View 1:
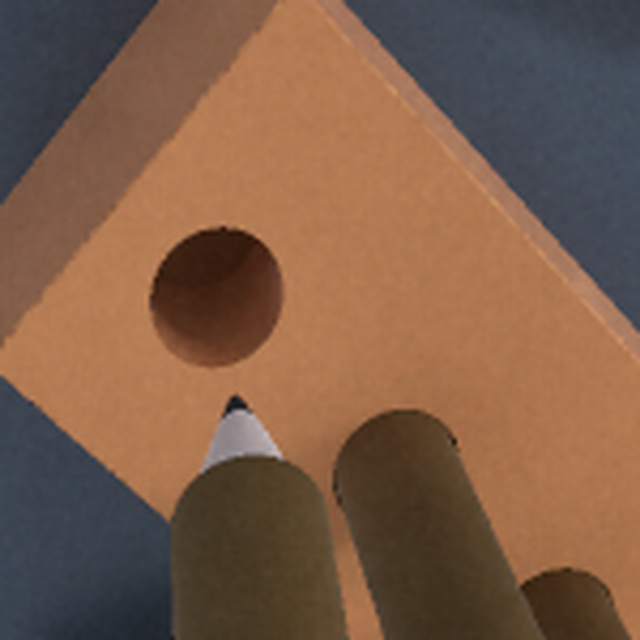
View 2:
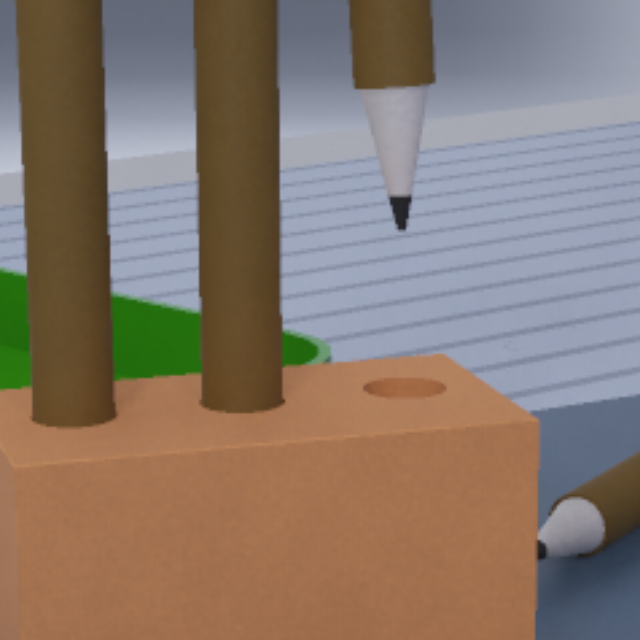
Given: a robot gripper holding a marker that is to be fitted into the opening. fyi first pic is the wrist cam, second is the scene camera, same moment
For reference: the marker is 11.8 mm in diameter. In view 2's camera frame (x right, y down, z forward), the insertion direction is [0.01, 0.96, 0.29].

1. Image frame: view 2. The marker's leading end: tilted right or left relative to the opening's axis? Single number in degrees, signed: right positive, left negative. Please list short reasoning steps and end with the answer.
Leading end at x=402, y=230
20 mm back along its center line: x=394, y=91
If it were straight, that would be at x=402, y=92
The difference has a component of 7.6 px left
At about 6.98 px/mm, that's 7.6 / 6.98 = 1.1 mm
Its back end leans asin(1.1 / 20) = 3° that way, so its leading end points right
=> 3

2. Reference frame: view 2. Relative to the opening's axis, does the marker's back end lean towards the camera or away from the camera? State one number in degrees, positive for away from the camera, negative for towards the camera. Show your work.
If it were straight, the marker would be seen about 79° from end-on
It's seen about 83° from end-on
Its back end leans 83 - 79 = 4° away from the camera, so its leading end points towards the camera
=> 4

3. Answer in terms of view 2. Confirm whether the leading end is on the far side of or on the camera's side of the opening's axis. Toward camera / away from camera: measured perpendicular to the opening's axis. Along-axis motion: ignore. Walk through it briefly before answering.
View 2: leading end at x=402, y=230, opening at x=404, y=387
View 1: leading end at x=235, y=401, opening at x=216, y=299
Let g be the gap along the axis, d the offset away from view 2's camera, and s the offset to the right in view 2
s ≈ -0.5 mm
In view 2 it looks 22.8 mm out along the axis: 0.97 g + 0.25 d = 22.8
In view 1 it looks -0.5 mm across the axis (right is positive): -0.98 d - 0.22 s = -0.5
Solving: g = 23.3 mm, d = 0.6 mm
=> Far side
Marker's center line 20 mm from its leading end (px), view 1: x=248, y=523
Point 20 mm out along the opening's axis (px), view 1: x=235, y=377
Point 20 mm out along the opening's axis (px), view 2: x=405, y=254
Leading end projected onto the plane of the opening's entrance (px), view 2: x=401, y=386
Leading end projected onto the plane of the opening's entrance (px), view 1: x=213, y=307

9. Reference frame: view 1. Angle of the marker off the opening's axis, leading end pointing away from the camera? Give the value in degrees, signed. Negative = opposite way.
-4
